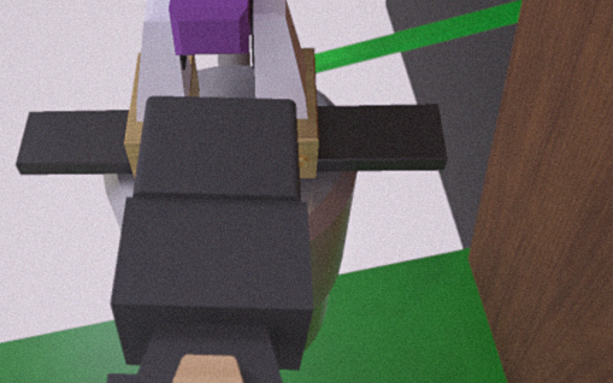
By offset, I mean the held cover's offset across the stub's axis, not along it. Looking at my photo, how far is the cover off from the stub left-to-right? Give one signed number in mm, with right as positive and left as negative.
+4.3 mm
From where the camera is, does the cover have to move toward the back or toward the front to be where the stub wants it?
front
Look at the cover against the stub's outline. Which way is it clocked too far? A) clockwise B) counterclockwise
A
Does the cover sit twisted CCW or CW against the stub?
It sits twisted 4° CW.
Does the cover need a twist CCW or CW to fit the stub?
It needs a 4° twist CCW.
